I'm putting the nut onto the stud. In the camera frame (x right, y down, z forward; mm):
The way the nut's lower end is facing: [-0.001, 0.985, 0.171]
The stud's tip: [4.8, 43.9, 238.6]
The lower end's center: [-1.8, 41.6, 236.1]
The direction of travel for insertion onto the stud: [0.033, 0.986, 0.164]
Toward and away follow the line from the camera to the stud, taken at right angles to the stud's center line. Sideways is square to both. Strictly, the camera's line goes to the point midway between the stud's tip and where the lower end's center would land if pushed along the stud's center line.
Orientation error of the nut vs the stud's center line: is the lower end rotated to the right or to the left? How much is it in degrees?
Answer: 2 degrees left
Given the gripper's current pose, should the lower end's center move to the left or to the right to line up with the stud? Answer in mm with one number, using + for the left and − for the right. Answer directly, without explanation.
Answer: -6.5
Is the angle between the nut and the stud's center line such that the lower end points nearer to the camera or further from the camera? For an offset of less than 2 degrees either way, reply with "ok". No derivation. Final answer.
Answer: ok
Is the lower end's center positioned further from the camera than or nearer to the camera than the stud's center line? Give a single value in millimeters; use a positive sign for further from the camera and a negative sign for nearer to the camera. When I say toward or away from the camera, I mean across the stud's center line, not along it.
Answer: -2.1
